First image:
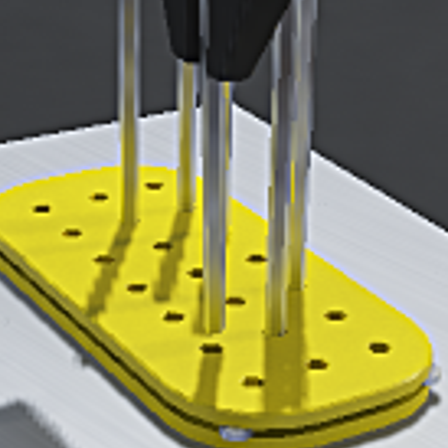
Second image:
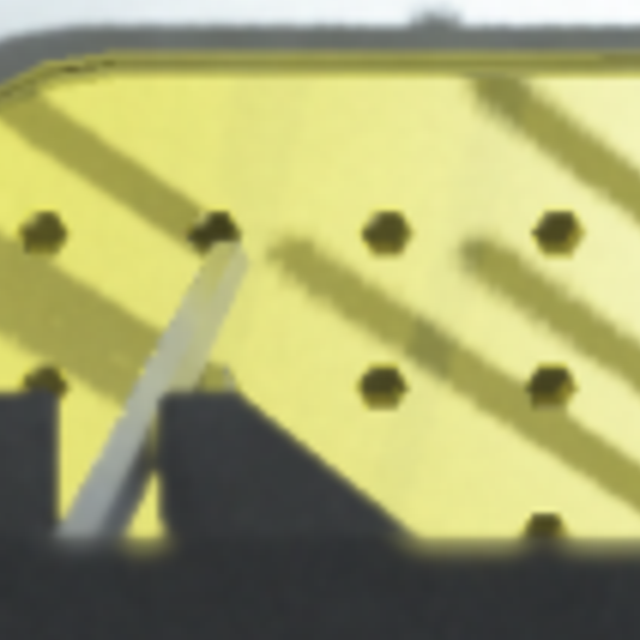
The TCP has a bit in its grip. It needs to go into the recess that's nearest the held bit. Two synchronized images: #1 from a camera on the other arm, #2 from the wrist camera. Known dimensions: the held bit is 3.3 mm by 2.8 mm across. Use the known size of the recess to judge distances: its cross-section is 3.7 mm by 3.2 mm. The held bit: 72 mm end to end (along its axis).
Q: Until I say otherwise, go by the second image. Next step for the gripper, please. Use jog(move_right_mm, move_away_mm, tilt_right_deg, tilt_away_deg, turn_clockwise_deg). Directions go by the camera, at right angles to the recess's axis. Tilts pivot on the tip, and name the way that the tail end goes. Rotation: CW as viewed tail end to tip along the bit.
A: jog(-0.6, -1.2, 8, 8, 0)
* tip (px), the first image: (215, 329)
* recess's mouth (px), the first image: (211, 348)
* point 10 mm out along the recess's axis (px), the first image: (212, 289)
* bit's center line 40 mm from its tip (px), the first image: (213, 104)
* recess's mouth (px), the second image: (214, 234)
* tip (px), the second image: (227, 261)
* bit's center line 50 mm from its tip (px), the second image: (123, 470)
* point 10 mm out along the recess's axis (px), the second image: (221, 281)
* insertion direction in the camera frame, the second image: [0.00, -0.24, 0.97]
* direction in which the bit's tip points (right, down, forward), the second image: [0.15, -0.13, 0.98]
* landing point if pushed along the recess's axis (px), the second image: (225, 248)
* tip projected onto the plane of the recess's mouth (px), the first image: (214, 344)

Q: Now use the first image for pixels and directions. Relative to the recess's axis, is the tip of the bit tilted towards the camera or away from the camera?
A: away

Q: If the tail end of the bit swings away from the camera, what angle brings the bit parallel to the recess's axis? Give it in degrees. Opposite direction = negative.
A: 11
